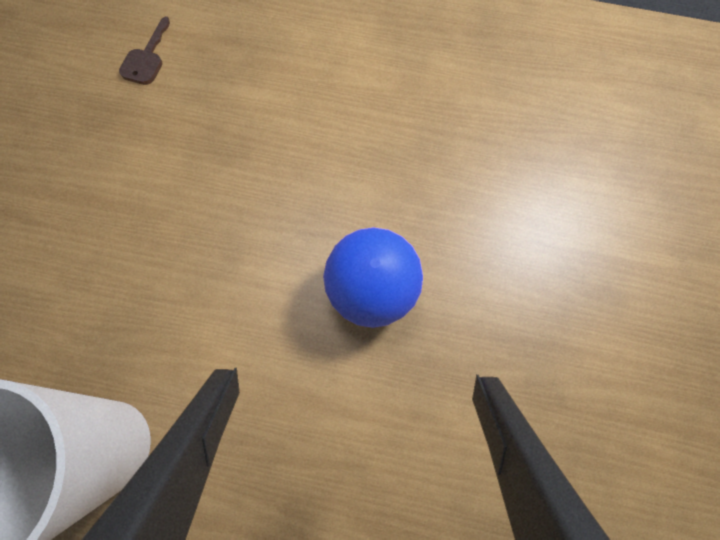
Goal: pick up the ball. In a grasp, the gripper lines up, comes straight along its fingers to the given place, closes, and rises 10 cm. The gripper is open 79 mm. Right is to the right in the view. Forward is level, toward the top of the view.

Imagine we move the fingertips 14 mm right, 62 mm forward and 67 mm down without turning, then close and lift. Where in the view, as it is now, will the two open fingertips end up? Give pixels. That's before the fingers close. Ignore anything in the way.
(308, 261) and (456, 265)

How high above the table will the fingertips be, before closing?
37 mm

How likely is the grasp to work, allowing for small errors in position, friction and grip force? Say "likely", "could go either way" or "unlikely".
likely
